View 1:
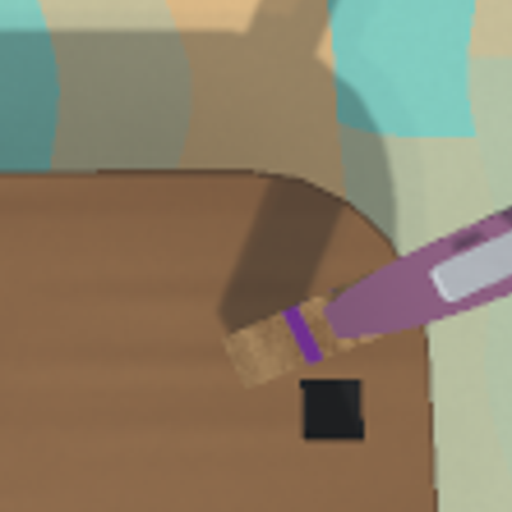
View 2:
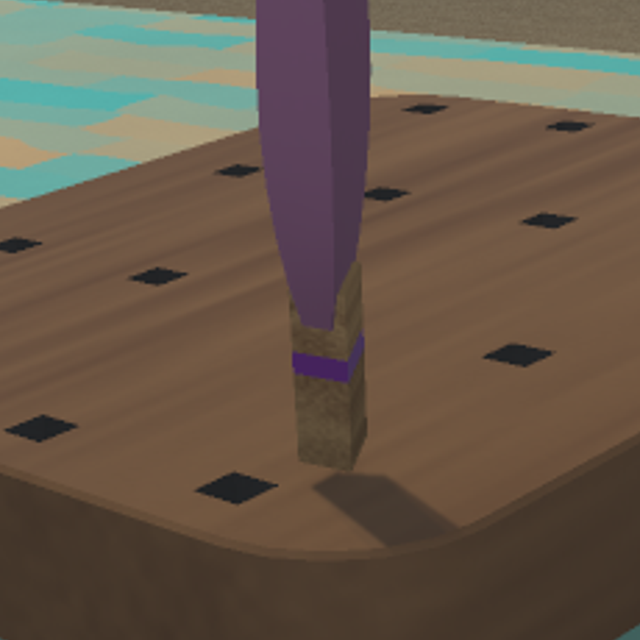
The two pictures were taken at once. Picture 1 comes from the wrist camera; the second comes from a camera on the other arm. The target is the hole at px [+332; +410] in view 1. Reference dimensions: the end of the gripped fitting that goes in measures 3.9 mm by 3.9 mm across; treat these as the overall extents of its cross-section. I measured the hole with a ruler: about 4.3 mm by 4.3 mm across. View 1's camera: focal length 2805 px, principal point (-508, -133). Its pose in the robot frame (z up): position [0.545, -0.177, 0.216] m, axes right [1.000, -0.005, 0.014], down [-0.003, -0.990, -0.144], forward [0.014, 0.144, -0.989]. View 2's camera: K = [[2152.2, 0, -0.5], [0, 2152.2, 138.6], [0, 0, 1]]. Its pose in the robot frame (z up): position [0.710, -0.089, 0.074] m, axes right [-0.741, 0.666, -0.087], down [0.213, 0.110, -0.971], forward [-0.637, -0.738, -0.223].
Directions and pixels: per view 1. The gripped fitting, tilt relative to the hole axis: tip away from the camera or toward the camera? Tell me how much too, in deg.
Toward, 14°
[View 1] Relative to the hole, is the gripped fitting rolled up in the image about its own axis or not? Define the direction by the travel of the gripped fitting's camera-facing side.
No
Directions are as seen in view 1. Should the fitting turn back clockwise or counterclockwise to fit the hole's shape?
clockwise
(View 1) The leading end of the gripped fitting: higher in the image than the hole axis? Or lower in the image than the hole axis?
Higher
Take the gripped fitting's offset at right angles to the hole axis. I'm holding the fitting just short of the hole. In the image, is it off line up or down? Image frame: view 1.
up
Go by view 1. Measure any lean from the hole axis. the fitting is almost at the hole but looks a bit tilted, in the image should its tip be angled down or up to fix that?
its tip should be angled up.
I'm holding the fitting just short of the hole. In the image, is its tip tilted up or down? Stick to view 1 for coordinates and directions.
Down
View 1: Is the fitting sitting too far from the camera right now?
No
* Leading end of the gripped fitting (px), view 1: (252, 354)
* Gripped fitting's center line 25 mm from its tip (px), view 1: (461, 268)
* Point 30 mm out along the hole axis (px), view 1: (486, 434)
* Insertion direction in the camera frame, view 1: [-0.01, 0.14, 0.99]
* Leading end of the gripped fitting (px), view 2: (333, 449)
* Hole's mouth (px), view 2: (235, 488)
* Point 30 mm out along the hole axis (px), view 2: (207, 71)
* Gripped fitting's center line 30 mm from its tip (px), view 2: (316, 96)
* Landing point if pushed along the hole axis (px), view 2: (334, 474)
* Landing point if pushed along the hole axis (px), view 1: (245, 354)
